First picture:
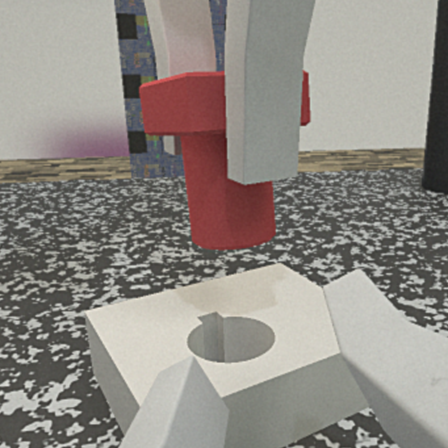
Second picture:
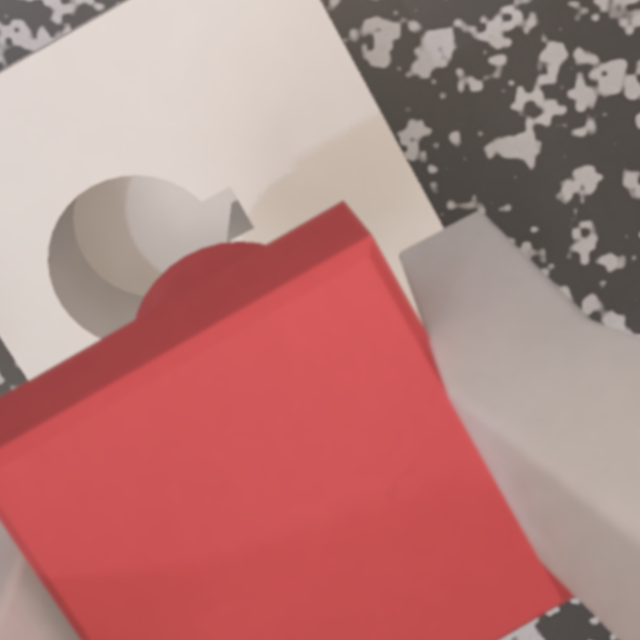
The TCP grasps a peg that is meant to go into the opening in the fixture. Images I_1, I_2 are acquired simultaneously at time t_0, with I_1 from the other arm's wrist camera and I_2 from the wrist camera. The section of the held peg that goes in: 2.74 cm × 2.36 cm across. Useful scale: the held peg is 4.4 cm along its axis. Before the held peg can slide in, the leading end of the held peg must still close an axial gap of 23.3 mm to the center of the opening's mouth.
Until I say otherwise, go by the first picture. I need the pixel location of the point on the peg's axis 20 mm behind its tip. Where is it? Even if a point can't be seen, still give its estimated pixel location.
(228, 168)
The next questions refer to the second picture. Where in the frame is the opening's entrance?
(138, 263)
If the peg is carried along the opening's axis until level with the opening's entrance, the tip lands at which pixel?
(242, 272)
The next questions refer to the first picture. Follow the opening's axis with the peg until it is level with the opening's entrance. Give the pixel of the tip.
(236, 313)
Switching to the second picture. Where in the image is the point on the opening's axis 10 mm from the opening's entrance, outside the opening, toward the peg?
(128, 289)
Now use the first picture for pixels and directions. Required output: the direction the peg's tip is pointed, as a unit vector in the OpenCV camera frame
[0.07, 0.97, 0.24]
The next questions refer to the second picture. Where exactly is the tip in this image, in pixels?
(237, 341)
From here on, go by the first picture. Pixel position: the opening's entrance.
(231, 337)
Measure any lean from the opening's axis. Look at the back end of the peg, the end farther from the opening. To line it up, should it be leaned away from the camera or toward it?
Toward it
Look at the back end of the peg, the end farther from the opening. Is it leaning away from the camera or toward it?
Away
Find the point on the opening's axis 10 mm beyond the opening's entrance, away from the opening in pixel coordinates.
(230, 304)
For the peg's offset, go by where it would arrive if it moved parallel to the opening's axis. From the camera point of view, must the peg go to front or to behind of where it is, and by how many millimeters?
To front, 13.7 mm
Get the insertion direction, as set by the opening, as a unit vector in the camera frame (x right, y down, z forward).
[0.00, 0.94, 0.34]
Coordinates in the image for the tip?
(234, 239)
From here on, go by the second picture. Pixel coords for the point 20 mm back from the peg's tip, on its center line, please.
(253, 412)
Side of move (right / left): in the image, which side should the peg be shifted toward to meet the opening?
Left
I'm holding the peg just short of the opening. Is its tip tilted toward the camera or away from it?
Away from the camera.
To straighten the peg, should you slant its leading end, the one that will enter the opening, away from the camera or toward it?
toward
